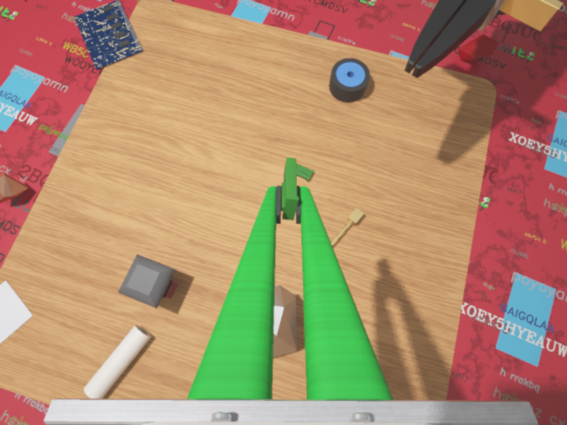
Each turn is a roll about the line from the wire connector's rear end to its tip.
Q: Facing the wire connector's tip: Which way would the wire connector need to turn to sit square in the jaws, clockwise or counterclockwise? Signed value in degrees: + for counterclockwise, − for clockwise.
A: -8

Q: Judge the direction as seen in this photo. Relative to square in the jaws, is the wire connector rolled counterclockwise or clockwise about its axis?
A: clockwise
